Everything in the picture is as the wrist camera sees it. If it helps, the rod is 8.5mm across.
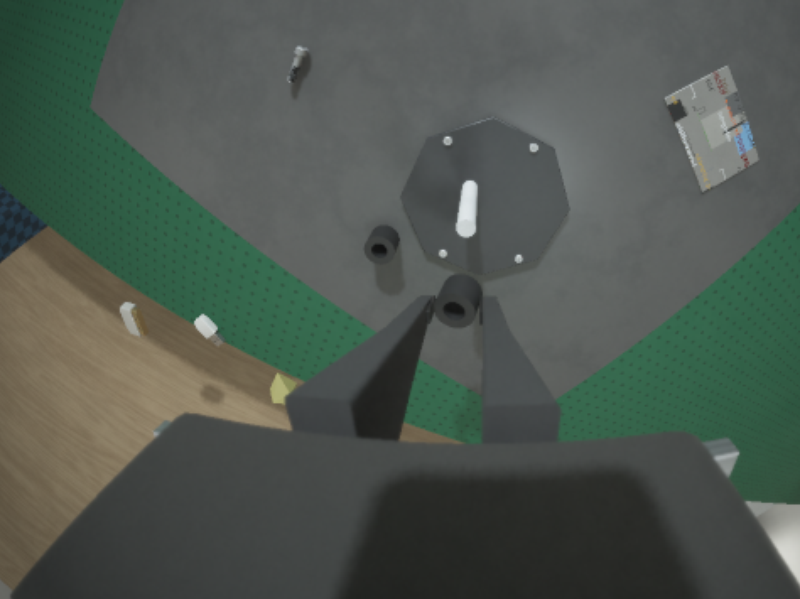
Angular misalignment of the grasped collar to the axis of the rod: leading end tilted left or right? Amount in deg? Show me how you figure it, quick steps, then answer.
Leading end at (462, 290)
10 mm back along its center line: (457, 303)
If it were straight, that would be at (461, 303)
The difference has a component of 4.3 px left
At about 2.27 px/mm, that's 4.3 / 2.27 = 1.9 mm
Its rear end leans asin(1.9 / 10) = 11° that way, so its leading end points right
Answer: 11° right
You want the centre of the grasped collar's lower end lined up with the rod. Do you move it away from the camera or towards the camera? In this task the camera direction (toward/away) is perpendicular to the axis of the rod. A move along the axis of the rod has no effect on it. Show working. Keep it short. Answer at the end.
Leading end at (462, 290), rod at (466, 228)
Gap along the axis ≈ 5.1 mm
Pushed straight on, it lands at (463, 284)
Its miss has a component of 56.3 px away from the camera
Scale that way ≈ 1.92 px/mm
Offset = 56.3 / 1.92 = 29.3 mm
Answer: towards
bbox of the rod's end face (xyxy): [456, 219, 475, 237]
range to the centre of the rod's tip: 16.9 cm
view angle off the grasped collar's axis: 37°
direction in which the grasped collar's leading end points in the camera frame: [0.19, -0.53, 0.83]
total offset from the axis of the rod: 29.4 mm
